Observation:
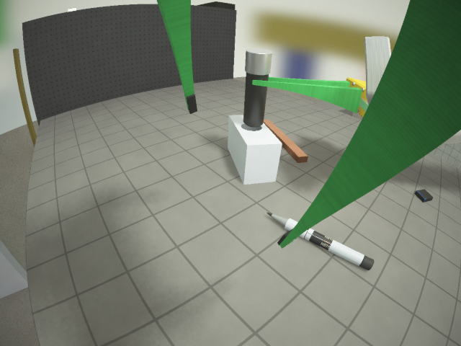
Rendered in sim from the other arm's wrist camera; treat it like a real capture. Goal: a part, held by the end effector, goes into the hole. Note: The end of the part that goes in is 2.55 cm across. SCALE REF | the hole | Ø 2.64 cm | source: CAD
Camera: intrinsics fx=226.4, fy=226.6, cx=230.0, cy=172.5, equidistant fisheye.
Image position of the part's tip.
(253, 122)
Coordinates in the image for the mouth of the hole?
(251, 126)
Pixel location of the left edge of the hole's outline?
(240, 125)
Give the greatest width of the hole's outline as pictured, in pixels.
21
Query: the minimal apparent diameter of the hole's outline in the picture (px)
8
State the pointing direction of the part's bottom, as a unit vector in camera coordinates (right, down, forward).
[-0.02, 0.73, 0.68]
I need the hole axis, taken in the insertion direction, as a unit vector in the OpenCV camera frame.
[-0.04, 0.83, 0.55]
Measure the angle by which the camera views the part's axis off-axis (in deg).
60.1
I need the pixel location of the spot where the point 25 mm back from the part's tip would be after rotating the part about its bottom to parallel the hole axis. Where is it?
(254, 103)
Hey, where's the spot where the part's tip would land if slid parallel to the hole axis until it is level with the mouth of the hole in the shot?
(252, 125)
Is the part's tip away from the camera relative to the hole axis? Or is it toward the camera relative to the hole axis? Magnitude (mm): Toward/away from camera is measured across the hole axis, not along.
Unclear from this view: somewhere between 1 mm away and 15 mm away. I'd look again from closer, or from another side.
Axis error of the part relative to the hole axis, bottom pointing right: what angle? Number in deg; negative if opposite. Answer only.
0.0
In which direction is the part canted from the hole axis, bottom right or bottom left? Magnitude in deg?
0.0°
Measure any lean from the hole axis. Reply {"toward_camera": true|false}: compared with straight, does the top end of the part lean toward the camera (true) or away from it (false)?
{"toward_camera": true}
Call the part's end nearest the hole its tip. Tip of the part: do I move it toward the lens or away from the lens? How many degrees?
Toward the lens, 9.5°
